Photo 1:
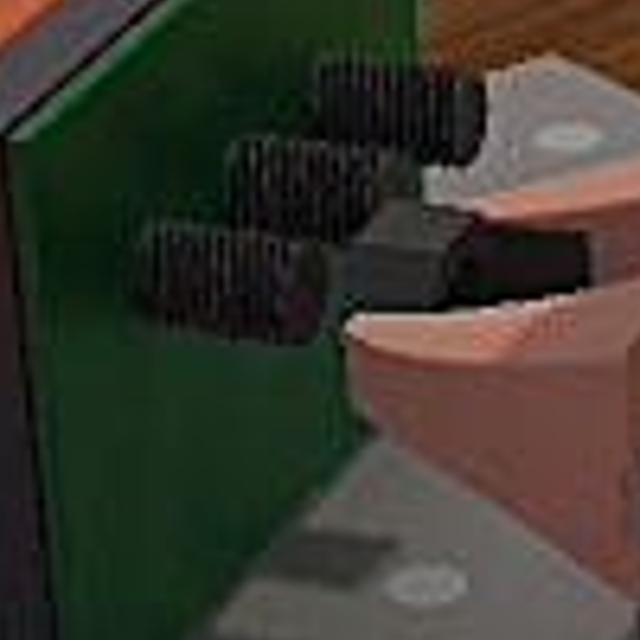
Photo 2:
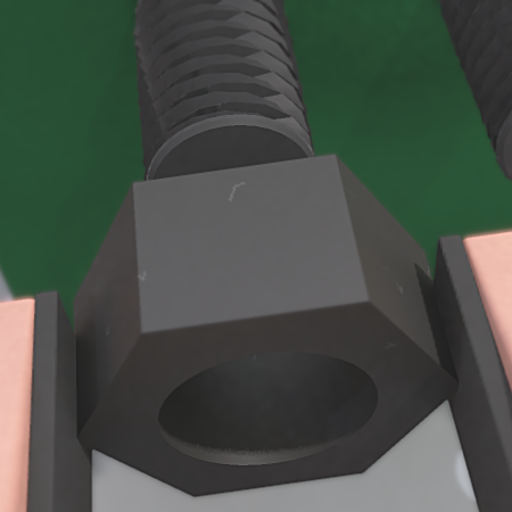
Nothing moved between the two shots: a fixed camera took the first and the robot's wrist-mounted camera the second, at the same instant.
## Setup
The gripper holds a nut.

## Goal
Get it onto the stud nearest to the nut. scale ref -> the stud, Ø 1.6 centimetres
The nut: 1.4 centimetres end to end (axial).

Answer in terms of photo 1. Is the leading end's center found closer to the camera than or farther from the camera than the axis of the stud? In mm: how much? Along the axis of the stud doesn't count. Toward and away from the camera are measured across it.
0 mm
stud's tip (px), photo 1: (308, 293)
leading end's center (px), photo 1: (375, 300)
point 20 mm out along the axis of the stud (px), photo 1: (440, 310)
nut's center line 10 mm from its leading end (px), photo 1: (441, 310)
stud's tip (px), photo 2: (233, 186)
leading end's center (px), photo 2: (248, 272)
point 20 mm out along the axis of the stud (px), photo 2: (259, 372)
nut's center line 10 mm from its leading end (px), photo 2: (263, 373)
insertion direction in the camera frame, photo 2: [-0.12, -0.81, 0.57]
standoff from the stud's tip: 10 mm
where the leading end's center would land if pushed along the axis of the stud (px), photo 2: (235, 185)
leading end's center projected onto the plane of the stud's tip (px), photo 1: (309, 292)
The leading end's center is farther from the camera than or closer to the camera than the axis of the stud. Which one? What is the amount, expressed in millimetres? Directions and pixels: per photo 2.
0 mm
